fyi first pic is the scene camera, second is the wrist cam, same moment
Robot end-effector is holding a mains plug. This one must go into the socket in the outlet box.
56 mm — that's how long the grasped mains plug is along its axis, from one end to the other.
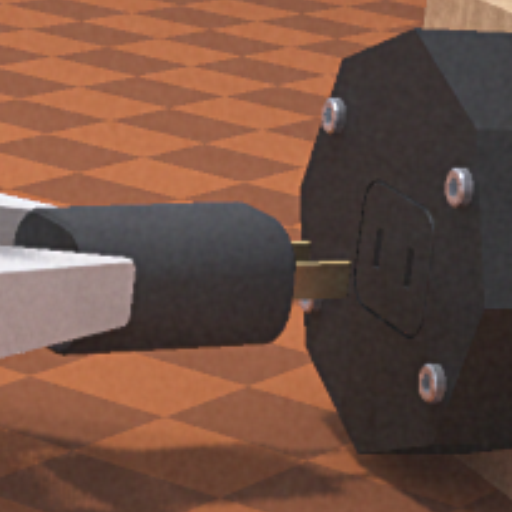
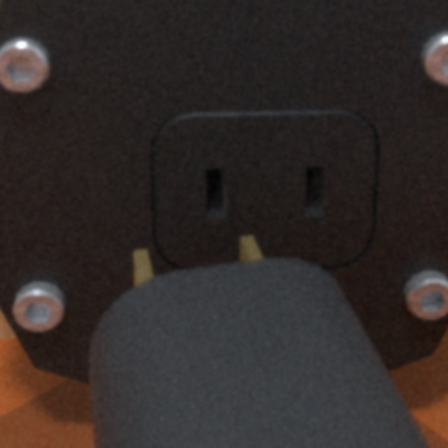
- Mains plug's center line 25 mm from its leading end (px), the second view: (246, 436)
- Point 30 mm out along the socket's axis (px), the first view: (232, 255)
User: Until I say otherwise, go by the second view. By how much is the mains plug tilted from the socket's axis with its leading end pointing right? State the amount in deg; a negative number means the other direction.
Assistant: -10
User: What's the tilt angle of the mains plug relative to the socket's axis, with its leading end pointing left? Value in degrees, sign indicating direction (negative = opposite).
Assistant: 10
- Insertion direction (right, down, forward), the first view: [0.95, 0.03, 0.30]
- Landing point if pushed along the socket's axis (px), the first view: (367, 269)
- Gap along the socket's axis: 8 mm
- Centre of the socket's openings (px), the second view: (265, 193)
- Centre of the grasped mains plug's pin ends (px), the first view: (327, 269)
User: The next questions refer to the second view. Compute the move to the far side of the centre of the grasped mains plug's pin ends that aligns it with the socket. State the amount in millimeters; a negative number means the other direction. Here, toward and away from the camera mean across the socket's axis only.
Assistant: -4
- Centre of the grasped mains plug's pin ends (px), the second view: (193, 264)
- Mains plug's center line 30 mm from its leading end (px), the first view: (181, 275)
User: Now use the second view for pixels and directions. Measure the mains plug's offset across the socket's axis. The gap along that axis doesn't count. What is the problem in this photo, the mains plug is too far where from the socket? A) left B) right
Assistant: A
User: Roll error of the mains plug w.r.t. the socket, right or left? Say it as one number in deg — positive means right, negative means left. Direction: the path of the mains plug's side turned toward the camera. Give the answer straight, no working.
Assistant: 0
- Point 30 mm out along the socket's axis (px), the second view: (299, 370)
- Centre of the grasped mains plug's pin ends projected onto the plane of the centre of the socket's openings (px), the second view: (193, 227)
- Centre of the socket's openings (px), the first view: (393, 258)
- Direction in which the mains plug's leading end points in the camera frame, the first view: [0.89, -0.02, 0.45]
